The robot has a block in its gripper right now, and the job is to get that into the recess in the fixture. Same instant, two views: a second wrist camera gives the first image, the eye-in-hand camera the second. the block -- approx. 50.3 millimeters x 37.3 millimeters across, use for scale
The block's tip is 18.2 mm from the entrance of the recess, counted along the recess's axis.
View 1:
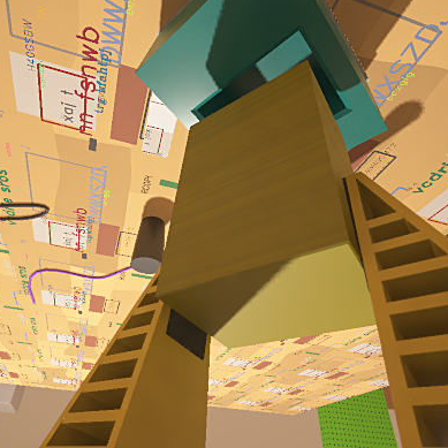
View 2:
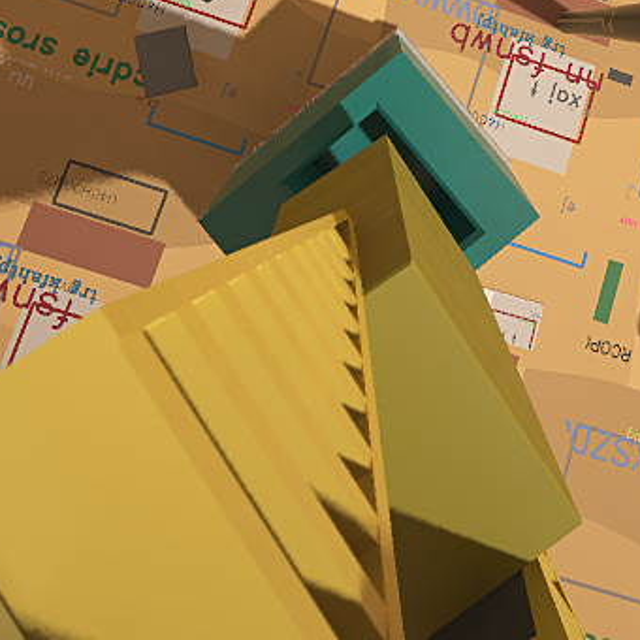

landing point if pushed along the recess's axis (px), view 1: x=265, y=110
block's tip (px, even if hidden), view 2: x=379, y=239
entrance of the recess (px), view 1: x=269, y=110
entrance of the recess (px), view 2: x=381, y=208
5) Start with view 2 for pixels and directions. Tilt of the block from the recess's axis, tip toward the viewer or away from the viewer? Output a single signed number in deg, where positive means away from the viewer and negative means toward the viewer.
2
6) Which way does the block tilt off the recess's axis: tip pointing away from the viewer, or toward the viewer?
away
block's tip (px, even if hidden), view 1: x=265, y=131
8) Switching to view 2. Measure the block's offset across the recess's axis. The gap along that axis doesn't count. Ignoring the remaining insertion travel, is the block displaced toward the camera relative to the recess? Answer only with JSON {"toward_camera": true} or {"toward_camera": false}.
{"toward_camera": false}
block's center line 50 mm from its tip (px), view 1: x=269, y=222
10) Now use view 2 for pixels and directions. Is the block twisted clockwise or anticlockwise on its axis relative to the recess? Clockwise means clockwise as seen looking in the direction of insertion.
clockwise
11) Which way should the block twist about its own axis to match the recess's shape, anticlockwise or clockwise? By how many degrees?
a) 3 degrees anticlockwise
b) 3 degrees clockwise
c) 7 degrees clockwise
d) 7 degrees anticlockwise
d
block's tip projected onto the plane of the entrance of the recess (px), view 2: x=380, y=213
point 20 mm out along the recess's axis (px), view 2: x=380, y=237
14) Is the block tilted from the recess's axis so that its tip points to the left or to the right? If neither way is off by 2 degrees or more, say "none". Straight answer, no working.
left
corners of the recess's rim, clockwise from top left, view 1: x=196, y=111, x=299, y=32, x=347, y=109, x=247, y=168
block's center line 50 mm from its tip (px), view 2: x=389, y=342
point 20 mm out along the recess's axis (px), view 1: x=269, y=134
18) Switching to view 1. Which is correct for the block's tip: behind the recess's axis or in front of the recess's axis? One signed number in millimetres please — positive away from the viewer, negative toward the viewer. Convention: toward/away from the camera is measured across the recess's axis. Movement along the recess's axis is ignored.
-0.5
